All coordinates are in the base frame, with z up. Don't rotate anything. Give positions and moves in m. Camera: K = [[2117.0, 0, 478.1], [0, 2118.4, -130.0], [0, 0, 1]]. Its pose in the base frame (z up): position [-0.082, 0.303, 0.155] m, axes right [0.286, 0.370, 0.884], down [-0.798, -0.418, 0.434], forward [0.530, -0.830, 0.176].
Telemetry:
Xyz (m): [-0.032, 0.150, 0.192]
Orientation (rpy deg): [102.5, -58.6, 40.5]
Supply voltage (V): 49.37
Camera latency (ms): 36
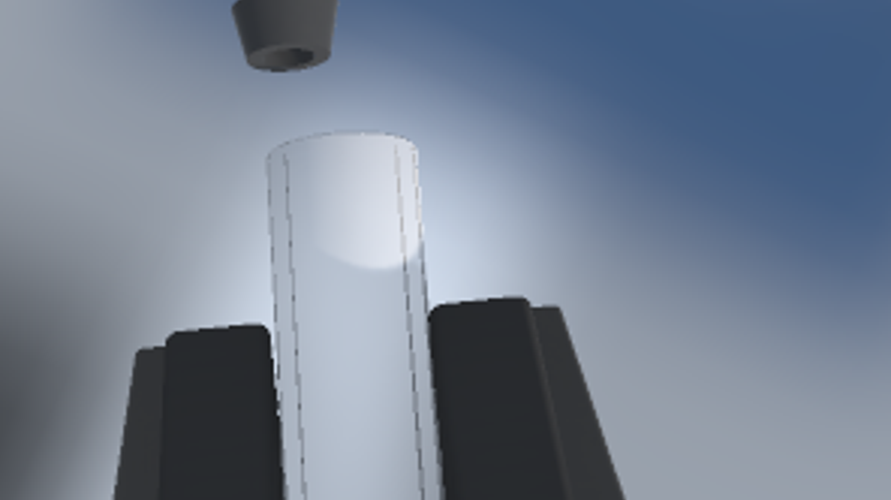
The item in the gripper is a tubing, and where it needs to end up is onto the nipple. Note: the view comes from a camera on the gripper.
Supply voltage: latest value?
49.37 V

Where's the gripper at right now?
[-0.032, 0.150, 0.192]
